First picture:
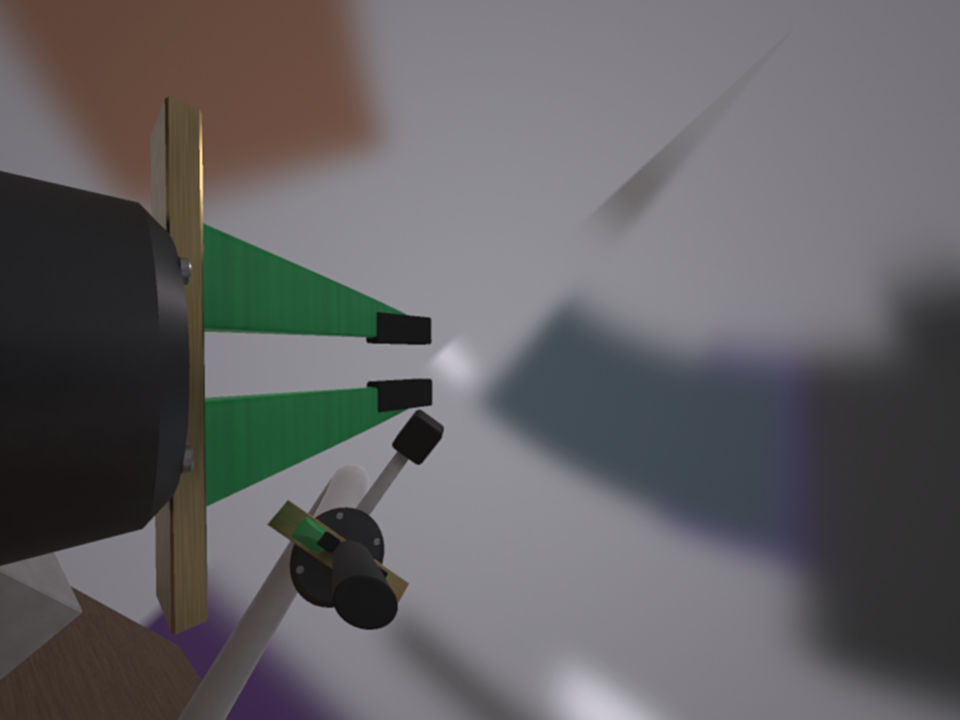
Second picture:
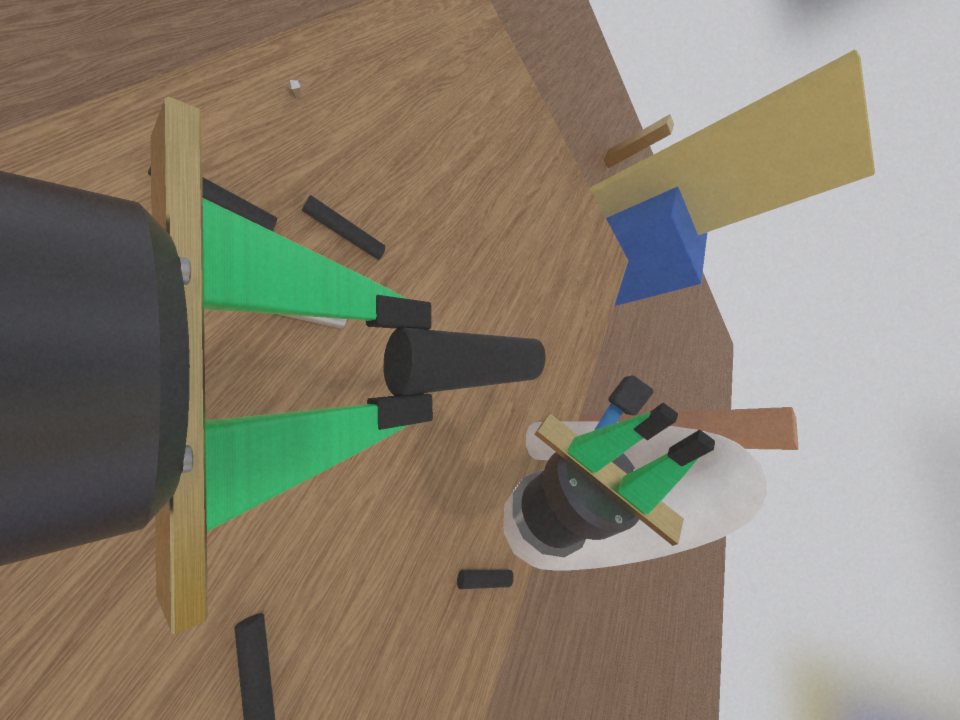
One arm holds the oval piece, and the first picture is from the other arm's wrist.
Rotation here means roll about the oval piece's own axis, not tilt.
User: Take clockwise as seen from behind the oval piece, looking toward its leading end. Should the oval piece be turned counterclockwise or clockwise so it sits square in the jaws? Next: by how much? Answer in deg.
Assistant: 9° counterclockwise
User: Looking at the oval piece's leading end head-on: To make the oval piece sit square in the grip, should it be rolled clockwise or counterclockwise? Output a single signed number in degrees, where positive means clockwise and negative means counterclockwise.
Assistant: 9
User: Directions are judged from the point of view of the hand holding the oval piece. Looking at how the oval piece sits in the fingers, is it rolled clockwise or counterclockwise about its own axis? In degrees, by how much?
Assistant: 9° clockwise
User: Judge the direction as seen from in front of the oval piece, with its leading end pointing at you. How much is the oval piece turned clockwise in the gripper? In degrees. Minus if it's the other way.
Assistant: -9
